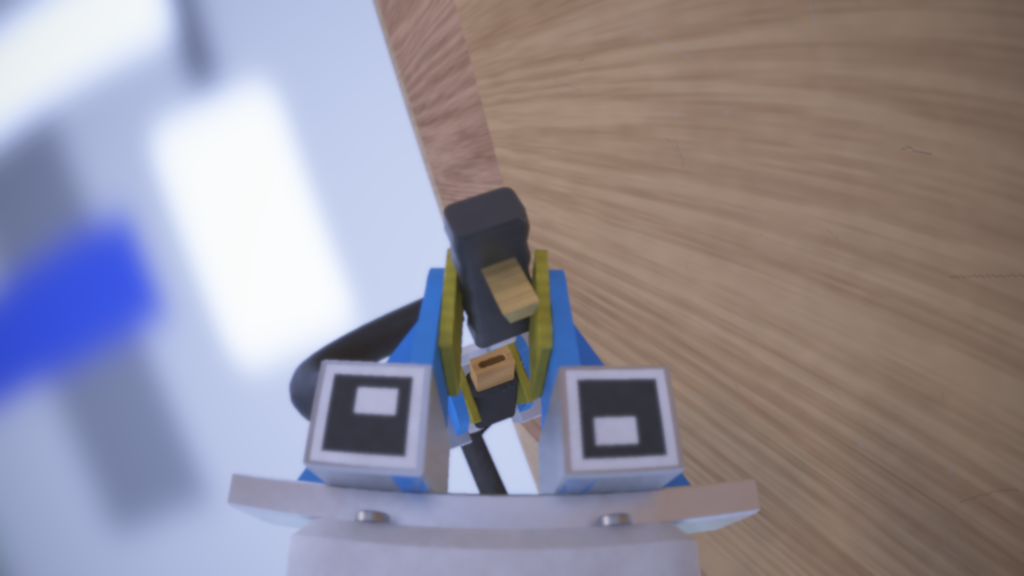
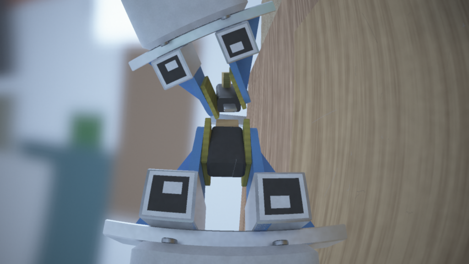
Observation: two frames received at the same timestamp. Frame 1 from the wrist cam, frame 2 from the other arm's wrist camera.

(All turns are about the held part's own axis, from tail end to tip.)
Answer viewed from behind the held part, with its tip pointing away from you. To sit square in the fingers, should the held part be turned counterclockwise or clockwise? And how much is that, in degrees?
clockwise, 22°

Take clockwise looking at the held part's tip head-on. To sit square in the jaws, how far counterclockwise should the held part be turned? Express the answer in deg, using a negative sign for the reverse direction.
+22

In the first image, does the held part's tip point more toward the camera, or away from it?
away
